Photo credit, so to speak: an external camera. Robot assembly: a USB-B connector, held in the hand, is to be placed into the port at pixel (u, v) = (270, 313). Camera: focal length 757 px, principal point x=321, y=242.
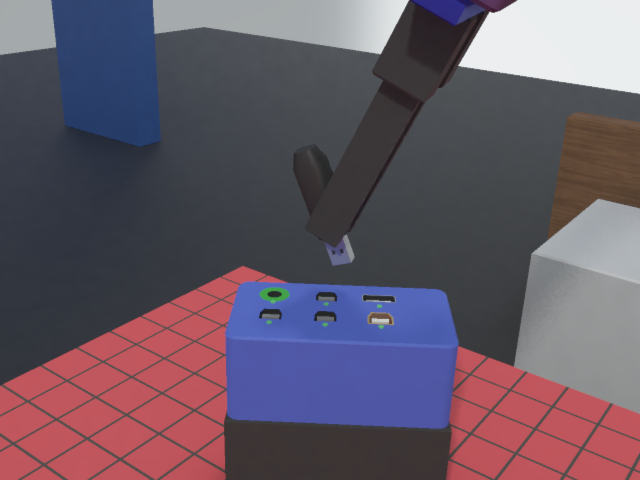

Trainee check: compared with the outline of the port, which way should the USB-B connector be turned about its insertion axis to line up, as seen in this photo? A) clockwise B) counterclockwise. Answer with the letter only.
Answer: B
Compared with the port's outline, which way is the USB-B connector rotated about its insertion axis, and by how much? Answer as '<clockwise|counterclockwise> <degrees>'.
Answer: clockwise 17
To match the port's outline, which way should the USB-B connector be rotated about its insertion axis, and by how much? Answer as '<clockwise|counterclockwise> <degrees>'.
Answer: counterclockwise 17
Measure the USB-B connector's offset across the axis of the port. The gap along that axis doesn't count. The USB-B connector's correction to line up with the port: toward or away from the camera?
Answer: Toward
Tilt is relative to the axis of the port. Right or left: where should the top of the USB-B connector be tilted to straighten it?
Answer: right
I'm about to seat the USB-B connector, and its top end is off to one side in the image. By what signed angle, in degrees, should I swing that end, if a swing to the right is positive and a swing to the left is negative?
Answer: 21°
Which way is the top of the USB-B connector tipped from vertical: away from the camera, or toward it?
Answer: away
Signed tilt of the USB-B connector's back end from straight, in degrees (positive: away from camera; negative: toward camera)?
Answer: +2°
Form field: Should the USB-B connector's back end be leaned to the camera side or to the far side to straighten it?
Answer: The back end should be leaned 2° to the camera side.
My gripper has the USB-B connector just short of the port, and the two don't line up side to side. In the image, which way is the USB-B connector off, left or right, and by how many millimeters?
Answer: Right, 27.9 mm
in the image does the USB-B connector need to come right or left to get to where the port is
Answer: left
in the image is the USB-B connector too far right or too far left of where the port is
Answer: too far right
